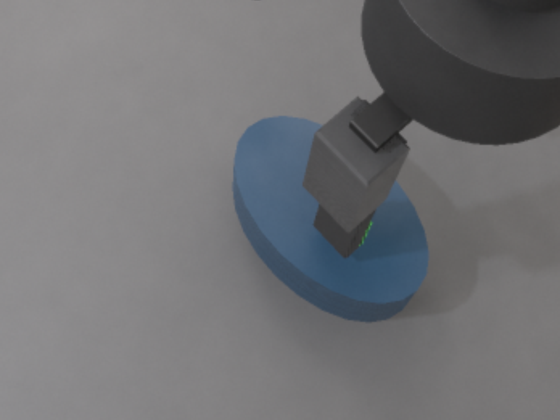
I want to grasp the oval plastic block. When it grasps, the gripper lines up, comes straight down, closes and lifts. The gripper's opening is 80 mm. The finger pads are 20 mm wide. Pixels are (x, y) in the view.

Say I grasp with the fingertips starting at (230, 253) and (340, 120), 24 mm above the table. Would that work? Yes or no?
Yes
